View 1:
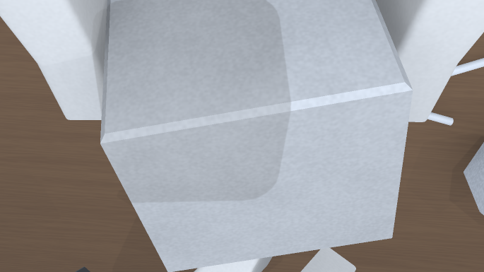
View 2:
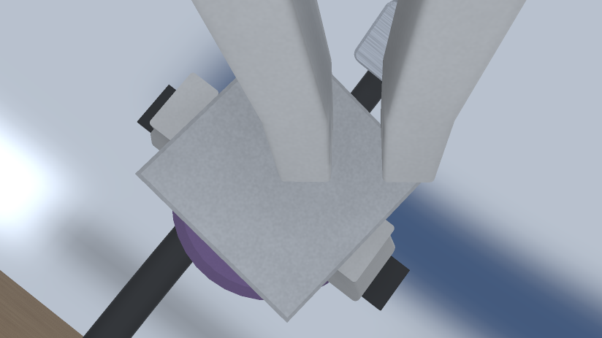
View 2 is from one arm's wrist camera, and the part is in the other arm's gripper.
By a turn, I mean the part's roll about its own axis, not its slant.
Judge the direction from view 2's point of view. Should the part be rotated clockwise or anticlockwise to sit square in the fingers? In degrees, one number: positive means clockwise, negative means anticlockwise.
-7
